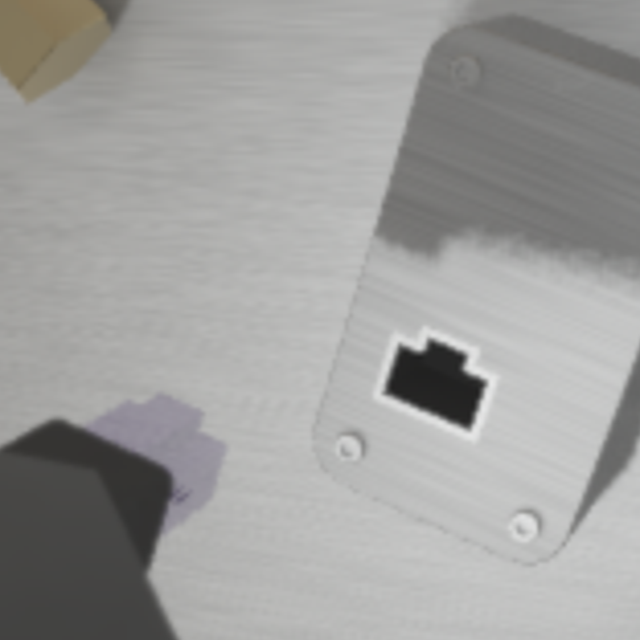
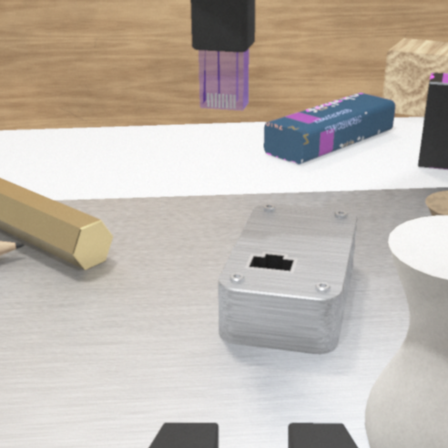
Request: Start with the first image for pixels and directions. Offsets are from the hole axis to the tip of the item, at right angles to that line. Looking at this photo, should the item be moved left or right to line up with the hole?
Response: It should be moved right.

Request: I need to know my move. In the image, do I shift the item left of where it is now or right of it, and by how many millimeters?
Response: Right of it, 13.5 mm

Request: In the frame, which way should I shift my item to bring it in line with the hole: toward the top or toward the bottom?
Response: bottom

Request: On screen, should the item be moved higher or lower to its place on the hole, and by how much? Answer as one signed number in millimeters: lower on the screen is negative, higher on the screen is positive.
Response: -3.7 mm
